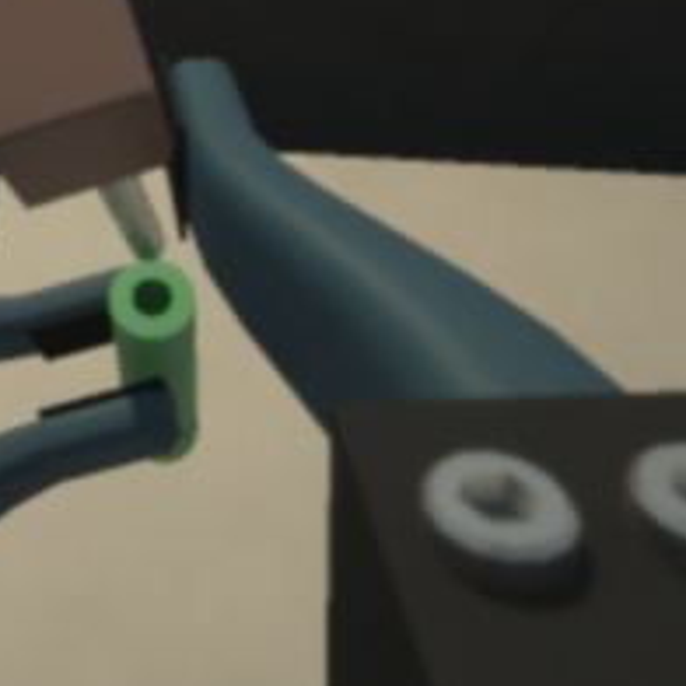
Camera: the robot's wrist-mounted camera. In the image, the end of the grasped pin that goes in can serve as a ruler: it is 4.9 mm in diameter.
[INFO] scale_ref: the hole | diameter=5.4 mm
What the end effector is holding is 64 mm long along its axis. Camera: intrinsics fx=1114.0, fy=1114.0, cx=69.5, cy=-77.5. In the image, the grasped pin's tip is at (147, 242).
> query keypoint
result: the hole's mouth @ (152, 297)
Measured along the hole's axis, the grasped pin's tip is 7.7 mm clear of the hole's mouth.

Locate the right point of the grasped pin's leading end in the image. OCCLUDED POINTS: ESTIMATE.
(166, 240)
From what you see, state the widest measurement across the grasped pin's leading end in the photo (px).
38 px
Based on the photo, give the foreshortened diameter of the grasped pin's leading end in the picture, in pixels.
37 px
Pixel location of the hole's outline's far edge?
(150, 278)
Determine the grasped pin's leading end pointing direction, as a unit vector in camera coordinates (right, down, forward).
[0.19, 0.50, 0.84]
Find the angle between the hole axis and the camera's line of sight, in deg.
29°
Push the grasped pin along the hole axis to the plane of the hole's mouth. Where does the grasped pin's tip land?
(150, 273)
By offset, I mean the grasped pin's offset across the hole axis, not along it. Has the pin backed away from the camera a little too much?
Yes
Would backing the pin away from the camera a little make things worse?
Yes
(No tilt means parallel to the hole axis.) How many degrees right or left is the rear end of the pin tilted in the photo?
6° left.
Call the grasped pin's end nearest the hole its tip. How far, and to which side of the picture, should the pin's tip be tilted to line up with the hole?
6° to the left
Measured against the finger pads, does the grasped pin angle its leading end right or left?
right
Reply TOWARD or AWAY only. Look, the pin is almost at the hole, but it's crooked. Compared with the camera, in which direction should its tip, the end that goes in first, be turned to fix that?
TOWARD
